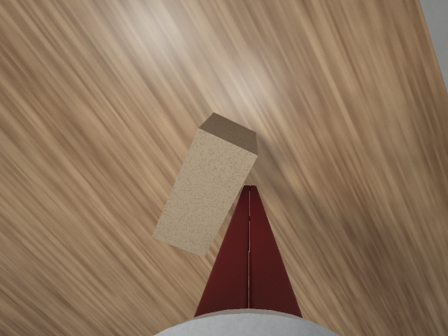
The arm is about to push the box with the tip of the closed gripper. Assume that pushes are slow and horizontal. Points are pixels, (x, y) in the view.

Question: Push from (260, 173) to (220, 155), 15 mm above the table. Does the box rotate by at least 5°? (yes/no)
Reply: yes
